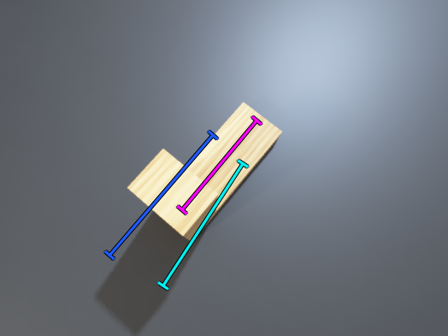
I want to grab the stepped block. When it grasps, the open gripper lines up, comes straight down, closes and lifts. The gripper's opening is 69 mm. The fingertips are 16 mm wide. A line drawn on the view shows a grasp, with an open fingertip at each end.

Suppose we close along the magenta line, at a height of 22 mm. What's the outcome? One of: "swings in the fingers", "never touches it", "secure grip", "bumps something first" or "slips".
bumps something first
